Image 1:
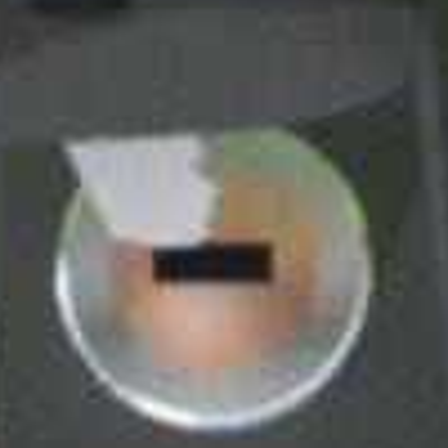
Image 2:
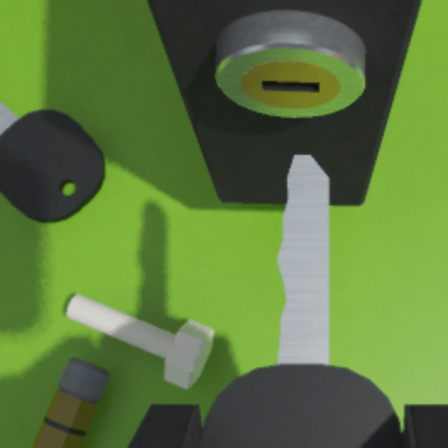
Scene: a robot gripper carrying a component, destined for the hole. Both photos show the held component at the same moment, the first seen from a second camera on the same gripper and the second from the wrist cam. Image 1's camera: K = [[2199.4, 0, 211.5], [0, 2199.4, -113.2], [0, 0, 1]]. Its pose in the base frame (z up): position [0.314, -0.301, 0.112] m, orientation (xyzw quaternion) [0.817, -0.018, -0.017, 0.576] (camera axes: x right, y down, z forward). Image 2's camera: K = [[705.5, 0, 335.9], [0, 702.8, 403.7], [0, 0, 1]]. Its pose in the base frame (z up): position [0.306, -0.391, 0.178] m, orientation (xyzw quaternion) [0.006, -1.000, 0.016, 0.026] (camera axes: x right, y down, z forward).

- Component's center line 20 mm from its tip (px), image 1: (145, 143)
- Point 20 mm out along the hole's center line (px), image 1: (195, 196)
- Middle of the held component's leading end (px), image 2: (302, 158)
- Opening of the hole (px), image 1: (213, 263)
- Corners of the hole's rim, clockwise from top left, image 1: (153, 242), (273, 241), (273, 284), (152, 285)

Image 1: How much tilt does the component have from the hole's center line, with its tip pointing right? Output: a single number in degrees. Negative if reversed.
0.7
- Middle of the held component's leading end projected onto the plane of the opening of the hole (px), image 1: (186, 256)
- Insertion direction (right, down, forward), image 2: [0.01, -1.00, 0.03]
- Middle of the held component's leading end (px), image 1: (176, 227)
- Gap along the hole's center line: 9.1 mm

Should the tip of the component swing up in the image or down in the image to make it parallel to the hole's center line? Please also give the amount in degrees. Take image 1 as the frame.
0.8 degrees up
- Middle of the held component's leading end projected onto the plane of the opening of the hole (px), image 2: (303, 88)
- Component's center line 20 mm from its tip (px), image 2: (302, 312)
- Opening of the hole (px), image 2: (291, 86)

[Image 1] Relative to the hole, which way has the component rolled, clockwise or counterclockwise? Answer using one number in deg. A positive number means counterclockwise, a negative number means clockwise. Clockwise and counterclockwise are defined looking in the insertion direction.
2.9

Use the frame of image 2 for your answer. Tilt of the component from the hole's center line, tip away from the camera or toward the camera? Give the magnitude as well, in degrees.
0.8 degrees toward
